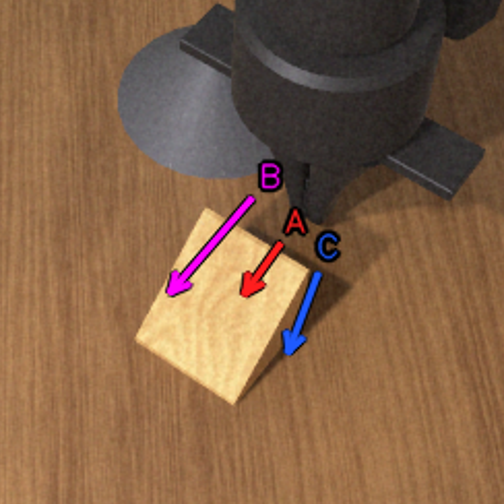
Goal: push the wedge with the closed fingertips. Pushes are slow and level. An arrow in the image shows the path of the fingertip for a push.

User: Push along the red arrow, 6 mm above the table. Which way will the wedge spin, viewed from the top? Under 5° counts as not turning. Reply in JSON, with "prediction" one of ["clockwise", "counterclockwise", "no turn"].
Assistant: {"prediction": "no turn"}
